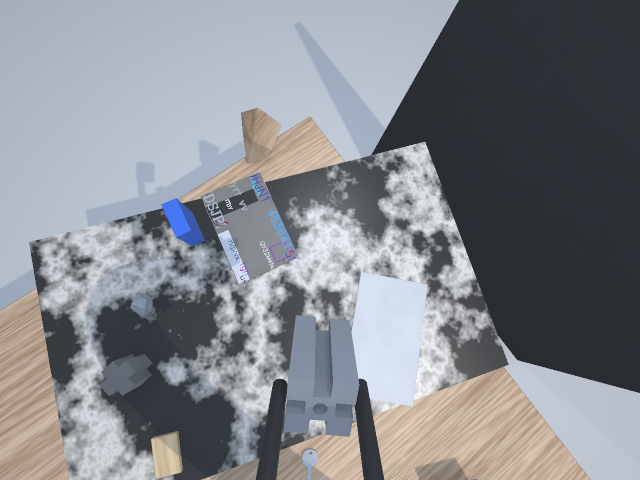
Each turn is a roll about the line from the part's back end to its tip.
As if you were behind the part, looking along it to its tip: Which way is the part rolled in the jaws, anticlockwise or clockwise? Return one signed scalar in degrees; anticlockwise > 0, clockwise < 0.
-6
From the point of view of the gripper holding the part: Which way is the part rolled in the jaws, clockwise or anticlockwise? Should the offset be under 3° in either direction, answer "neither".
Clockwise
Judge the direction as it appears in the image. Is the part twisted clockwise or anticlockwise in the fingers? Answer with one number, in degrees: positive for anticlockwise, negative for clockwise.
-6
